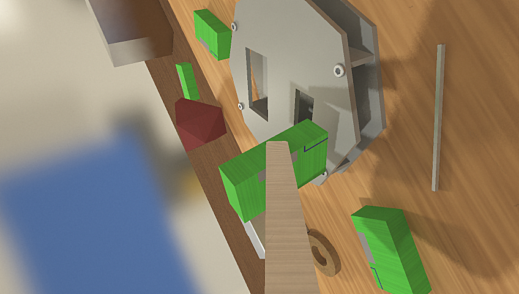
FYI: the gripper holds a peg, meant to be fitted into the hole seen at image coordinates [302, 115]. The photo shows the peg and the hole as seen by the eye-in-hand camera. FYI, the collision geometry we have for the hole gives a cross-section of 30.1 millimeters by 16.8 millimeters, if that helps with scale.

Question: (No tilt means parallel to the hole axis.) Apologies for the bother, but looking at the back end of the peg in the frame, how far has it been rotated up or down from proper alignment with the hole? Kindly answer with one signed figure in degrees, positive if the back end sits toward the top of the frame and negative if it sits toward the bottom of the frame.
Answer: -5°
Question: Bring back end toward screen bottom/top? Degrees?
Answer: Toward screen top, 5°
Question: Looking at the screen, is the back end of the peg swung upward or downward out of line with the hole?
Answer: downward
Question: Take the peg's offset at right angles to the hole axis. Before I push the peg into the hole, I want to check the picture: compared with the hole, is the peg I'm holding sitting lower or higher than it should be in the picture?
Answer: lower
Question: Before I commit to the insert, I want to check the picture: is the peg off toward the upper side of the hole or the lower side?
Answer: It's off toward the lower side in the picture.
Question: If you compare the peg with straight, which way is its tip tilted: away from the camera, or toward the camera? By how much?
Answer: Toward the camera, 4 degrees
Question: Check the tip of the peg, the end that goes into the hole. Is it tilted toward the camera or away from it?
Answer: Toward the camera
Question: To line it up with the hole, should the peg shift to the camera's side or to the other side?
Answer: the other side
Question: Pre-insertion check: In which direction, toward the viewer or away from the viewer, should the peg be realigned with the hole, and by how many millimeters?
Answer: Away from the viewer, 19.1 mm
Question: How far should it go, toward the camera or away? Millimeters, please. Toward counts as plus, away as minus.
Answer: -19.1 mm
